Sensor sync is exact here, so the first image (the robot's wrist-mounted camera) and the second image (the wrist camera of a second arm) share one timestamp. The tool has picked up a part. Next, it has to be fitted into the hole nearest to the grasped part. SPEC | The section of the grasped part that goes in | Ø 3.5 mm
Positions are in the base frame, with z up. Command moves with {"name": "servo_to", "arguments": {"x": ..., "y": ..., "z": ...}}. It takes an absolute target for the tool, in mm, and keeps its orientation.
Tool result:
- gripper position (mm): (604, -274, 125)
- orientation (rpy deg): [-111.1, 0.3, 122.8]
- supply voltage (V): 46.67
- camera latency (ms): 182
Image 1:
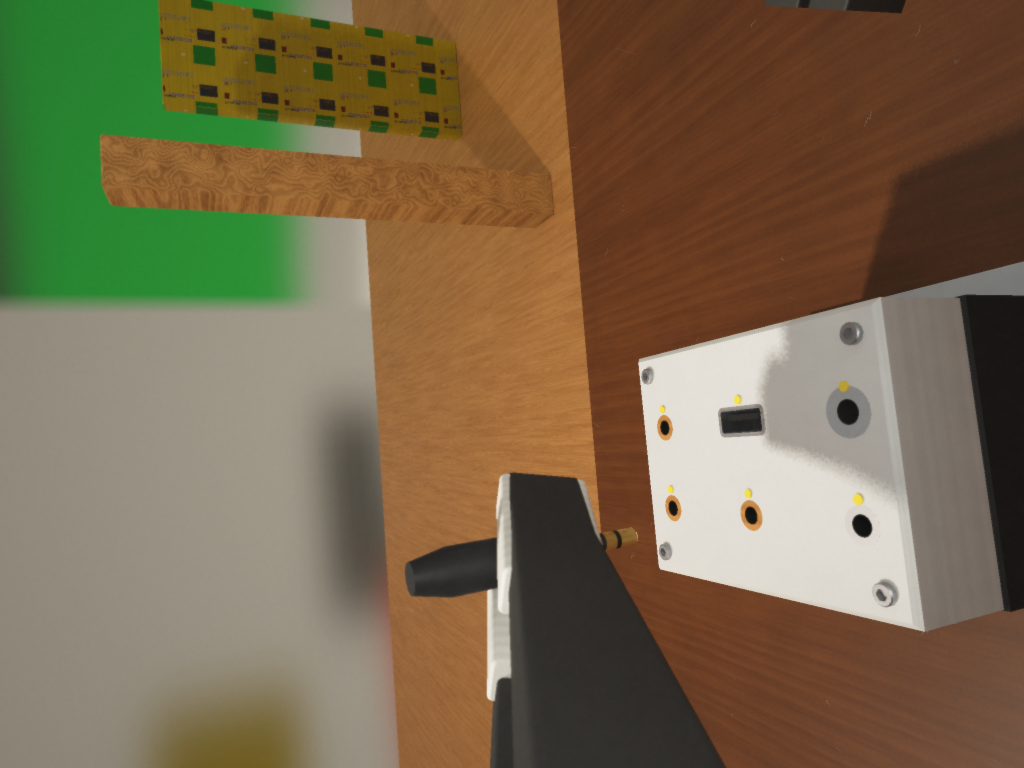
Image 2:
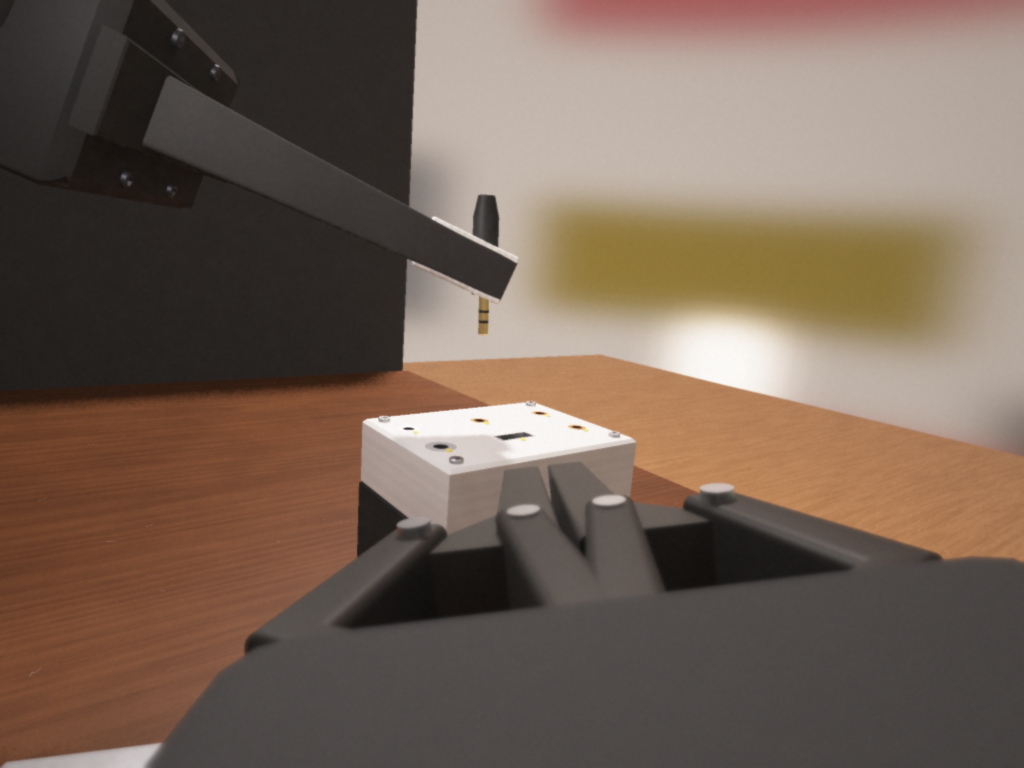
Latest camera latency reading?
182 ms

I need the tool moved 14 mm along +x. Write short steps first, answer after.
Now at (604, -274, 125)
Move by (14, 0, 0)
x: 604 + 14 = 618
y: -274 + 0 = -274
z: 125 + 0 = 125
So: {"name": "servo_to", "arguments": {"x": 618, "y": -274, "z": 125}}
